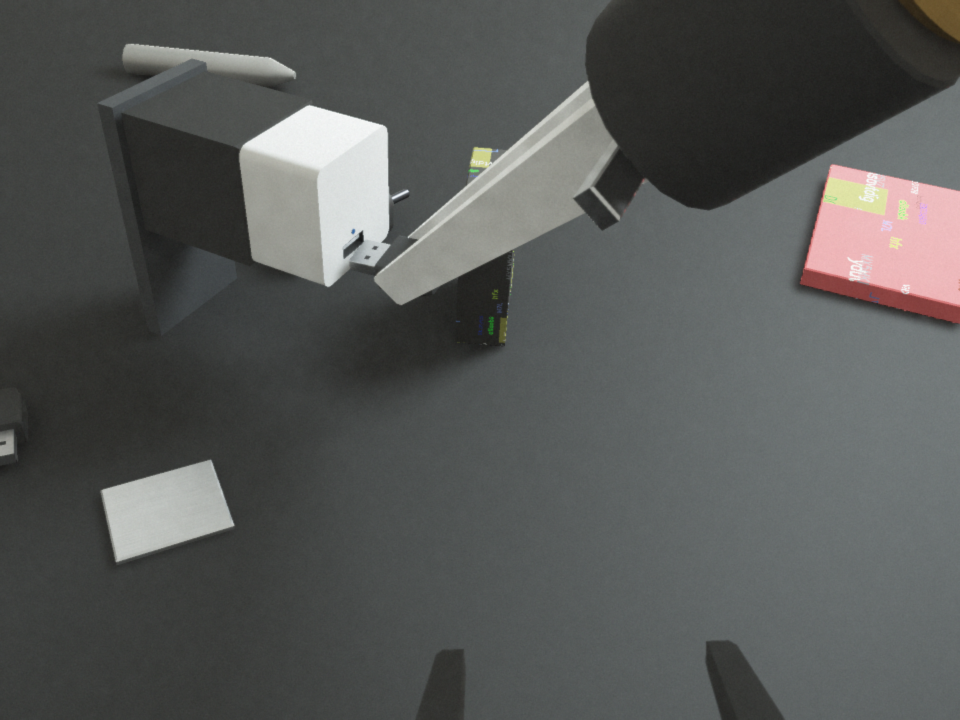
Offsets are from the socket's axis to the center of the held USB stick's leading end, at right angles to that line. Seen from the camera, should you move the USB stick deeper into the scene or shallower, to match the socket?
Shallower

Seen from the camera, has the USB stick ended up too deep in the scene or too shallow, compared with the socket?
Too deep

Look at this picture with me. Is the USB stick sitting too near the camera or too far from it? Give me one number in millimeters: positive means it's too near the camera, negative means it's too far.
-2.1 mm

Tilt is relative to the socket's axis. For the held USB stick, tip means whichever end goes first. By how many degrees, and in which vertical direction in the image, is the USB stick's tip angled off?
5° down

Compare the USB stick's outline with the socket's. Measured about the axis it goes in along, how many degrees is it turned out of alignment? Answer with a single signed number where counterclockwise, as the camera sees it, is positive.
+10 degrees

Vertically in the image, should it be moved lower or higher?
Higher
